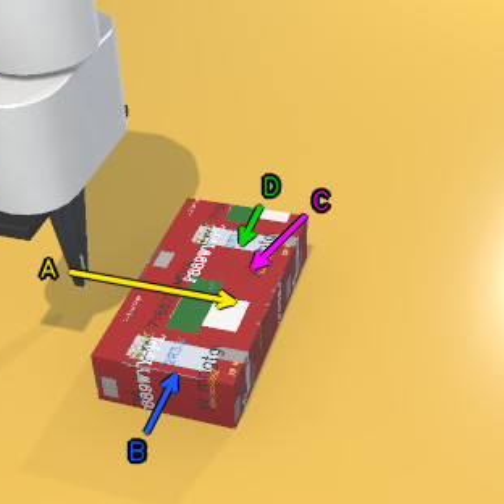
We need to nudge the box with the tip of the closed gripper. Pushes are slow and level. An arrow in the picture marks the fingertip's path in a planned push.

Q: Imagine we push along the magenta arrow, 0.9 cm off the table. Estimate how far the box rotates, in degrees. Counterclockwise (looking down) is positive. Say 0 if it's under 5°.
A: 0
